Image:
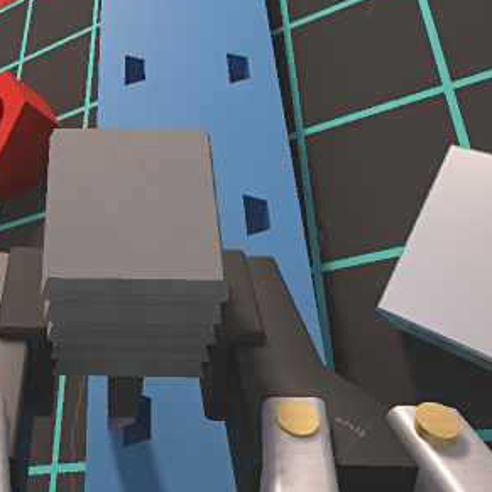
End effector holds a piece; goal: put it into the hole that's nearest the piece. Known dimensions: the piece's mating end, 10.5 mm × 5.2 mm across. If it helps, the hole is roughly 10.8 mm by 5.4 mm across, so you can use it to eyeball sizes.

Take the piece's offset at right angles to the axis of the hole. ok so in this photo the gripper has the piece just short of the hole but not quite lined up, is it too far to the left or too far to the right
too far to the left
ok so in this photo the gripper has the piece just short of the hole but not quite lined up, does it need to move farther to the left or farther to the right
farther to the right
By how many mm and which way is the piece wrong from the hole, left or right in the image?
2.9 mm left
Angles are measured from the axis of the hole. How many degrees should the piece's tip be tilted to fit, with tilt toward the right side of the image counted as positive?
3°
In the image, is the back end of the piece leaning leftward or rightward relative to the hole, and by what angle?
Rightward, 3°
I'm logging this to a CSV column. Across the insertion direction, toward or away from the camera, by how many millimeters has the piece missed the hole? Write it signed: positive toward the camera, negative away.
-2.8
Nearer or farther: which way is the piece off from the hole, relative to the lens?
Farther
